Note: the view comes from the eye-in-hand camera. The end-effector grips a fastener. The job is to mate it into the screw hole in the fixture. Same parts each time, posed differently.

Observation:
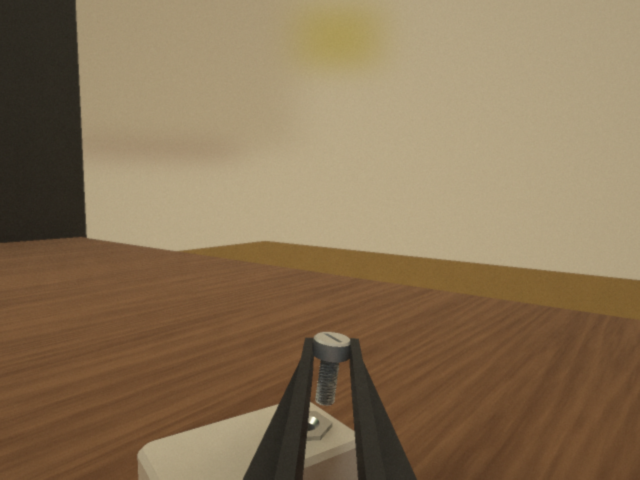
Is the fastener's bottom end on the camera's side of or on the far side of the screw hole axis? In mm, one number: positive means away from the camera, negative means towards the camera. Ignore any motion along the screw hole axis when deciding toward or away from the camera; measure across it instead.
-0.4
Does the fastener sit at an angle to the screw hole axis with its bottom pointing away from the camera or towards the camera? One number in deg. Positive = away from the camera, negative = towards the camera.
+1
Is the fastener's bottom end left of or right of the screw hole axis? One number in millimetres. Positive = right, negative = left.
+8.6
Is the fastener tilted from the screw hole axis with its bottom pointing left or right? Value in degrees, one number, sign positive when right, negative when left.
-6

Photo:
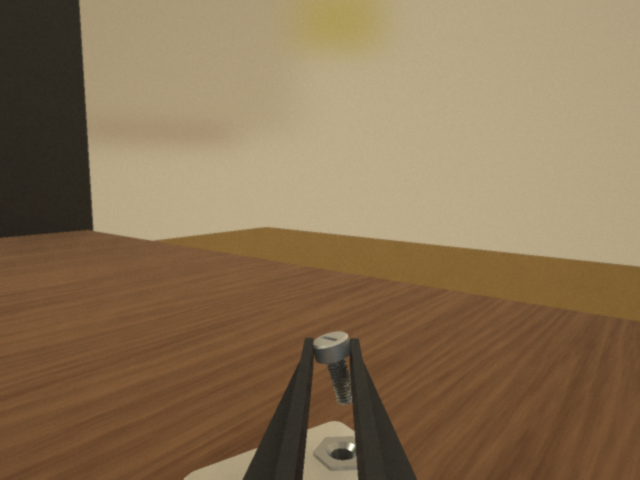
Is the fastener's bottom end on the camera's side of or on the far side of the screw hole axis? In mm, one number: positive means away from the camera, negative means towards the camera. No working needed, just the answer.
+0.7
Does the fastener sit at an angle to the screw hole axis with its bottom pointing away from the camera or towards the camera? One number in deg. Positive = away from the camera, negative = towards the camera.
0
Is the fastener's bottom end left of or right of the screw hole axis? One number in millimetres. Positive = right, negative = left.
+1.6
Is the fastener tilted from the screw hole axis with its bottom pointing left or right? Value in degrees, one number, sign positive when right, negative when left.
+16

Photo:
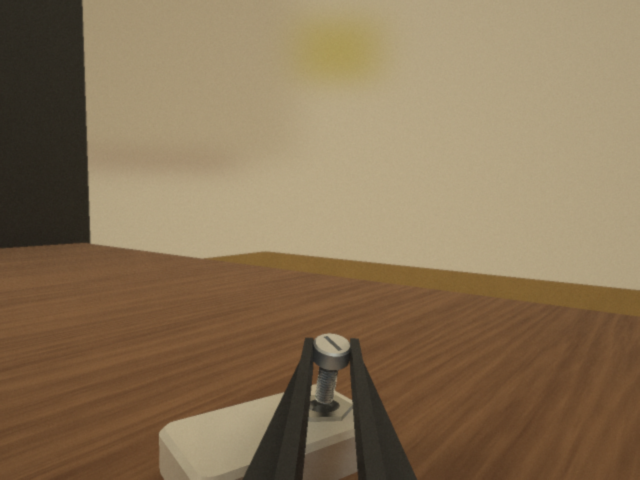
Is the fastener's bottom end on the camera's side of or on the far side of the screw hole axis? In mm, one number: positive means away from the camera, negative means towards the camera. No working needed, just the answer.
+4.2
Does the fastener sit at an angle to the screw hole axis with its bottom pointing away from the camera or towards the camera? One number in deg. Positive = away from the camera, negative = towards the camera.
+16
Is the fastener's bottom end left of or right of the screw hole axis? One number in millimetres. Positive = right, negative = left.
+0.2
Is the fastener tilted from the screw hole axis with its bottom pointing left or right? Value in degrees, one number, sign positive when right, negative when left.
-7

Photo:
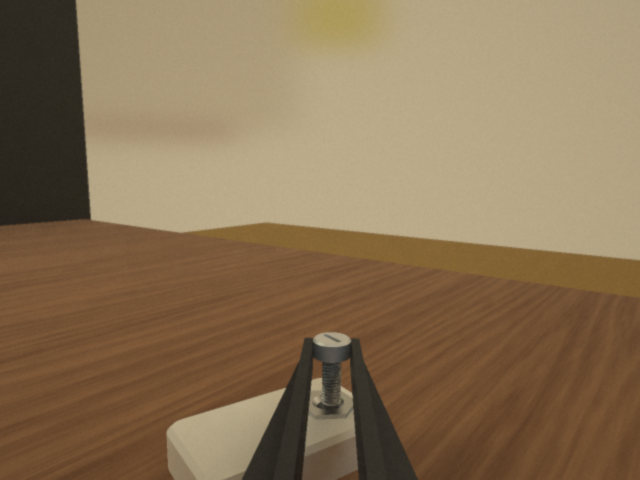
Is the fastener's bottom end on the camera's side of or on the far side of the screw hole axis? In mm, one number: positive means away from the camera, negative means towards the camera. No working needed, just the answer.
-2.6
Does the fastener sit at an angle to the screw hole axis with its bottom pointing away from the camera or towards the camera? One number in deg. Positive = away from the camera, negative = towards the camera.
0
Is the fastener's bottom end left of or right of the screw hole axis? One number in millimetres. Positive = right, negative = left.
+1.3
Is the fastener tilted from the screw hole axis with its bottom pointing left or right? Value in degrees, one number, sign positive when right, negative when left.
0

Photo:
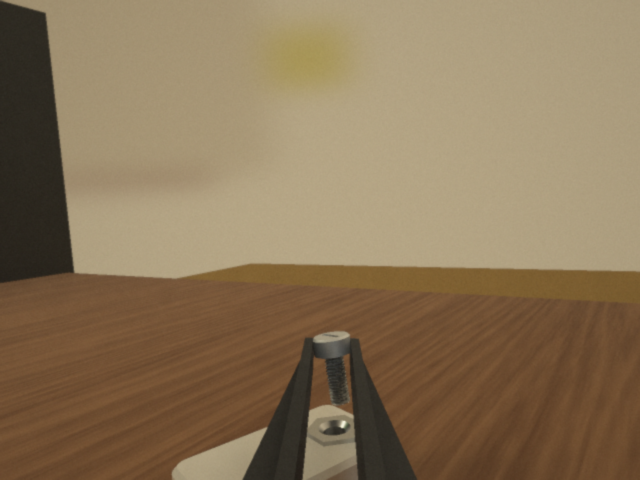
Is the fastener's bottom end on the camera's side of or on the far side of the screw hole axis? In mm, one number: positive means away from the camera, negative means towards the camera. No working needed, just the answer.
-1.9
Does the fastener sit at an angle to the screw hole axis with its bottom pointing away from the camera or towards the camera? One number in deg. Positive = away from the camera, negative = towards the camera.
-4
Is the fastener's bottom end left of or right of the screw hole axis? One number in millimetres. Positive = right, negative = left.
+3.2
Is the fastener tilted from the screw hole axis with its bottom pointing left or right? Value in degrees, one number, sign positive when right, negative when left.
+5

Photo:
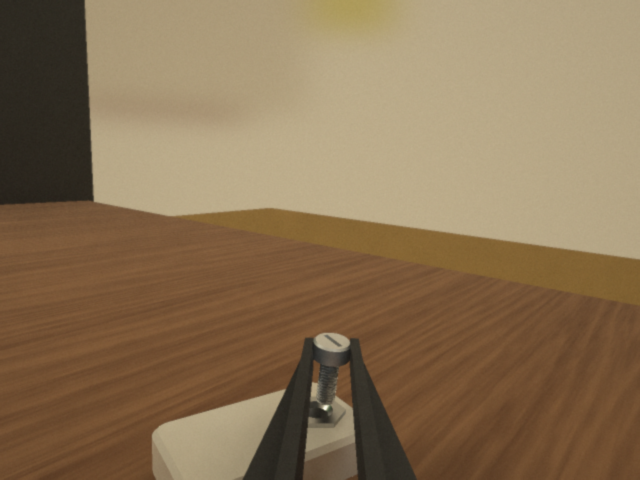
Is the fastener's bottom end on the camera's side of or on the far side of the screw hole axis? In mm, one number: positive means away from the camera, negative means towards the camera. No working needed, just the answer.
+2.4
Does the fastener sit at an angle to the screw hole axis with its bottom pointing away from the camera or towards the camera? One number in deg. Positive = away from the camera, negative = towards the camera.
+4
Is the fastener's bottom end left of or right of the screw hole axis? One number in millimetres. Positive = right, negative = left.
+3.2
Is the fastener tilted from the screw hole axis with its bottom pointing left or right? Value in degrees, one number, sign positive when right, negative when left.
-4
